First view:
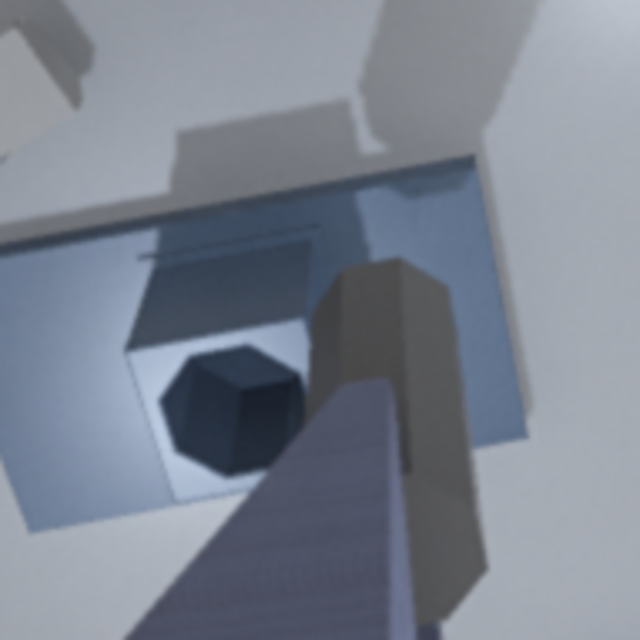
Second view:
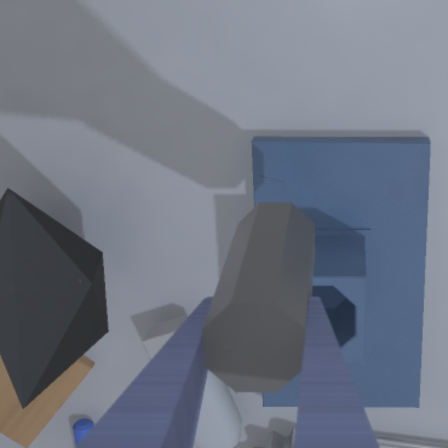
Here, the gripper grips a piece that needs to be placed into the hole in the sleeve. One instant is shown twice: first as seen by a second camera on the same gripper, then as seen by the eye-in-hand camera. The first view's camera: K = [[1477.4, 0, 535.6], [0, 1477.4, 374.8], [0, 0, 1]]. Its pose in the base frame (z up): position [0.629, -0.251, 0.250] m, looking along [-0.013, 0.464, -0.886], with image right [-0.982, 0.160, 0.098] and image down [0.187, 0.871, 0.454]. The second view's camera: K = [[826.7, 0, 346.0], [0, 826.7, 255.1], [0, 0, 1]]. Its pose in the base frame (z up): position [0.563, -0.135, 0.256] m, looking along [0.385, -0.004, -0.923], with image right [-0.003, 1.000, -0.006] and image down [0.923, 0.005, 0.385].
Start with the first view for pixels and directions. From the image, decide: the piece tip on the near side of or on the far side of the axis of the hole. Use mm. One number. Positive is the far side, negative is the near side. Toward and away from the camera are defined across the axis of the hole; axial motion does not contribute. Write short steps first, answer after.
The first view: tip at [386, 323], hole at [237, 413]
The second view: tip at [276, 238], hole at [317, 321]
Let g be the gap along the axis, d the offset away from the first view's camera, and s the offset to the right in the first view
s ≈ 21.8 mm
In the first view it looks -17.2 mm out along the axis: 0.48 g + 0.87 d - 0.08 s = -17.2
In the second view it looks -13.2 mm across the axis (right is positive): 0.98 d + 0.22 s = -13.2
Solving: g = 1.1 mm, d = -18.4 mm
Answer: -18.4
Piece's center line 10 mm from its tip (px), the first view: [386, 353]
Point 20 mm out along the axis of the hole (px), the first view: [226, 478]
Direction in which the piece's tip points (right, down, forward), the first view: [-0.10, -0.46, 0.88]
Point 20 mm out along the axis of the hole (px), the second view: [314, 354]
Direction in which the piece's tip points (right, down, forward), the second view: [0.00, -0.38, 0.92]
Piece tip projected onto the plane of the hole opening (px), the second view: [277, 237]
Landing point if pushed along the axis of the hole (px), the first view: [385, 320]
